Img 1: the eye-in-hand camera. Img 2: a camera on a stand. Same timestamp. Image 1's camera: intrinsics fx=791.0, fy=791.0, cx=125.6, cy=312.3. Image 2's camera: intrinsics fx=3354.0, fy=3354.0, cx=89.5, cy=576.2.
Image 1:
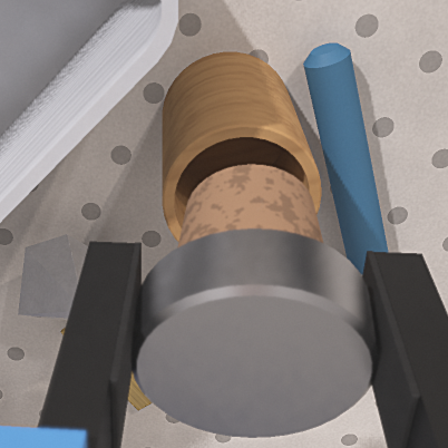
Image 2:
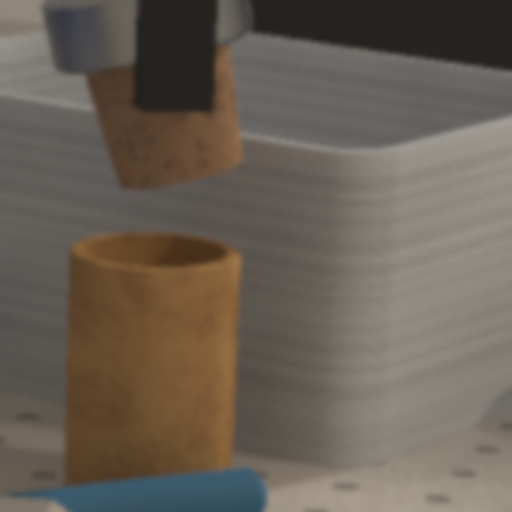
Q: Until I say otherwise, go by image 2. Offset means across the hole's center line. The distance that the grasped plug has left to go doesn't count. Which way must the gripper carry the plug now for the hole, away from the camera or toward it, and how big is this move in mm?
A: Toward the camera, 0.6 mm.

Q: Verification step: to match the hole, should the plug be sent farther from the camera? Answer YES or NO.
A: NO

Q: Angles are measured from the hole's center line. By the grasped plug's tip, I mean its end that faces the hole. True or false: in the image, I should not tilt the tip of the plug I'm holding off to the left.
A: False

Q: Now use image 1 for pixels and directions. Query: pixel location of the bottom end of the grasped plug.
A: (249, 215)

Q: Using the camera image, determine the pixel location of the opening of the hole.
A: (241, 200)

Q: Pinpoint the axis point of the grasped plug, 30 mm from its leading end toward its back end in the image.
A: (251, 349)

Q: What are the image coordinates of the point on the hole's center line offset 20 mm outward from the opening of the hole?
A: (251, 253)

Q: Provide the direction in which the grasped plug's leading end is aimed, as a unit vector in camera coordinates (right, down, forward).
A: [0.09, -0.75, 0.66]

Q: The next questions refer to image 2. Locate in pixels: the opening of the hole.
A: (155, 250)

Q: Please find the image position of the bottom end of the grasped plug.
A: (181, 172)

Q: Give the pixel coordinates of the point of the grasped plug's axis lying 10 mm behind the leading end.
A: (169, 116)

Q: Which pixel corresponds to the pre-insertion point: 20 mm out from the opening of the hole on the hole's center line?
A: (158, 138)

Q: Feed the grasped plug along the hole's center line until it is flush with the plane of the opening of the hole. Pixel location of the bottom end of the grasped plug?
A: (178, 250)

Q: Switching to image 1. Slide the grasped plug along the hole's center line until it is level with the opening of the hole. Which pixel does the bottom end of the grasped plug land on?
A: (242, 180)

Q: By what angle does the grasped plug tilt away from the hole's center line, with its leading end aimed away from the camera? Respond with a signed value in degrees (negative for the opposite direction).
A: -12

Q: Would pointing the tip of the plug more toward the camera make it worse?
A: Yes
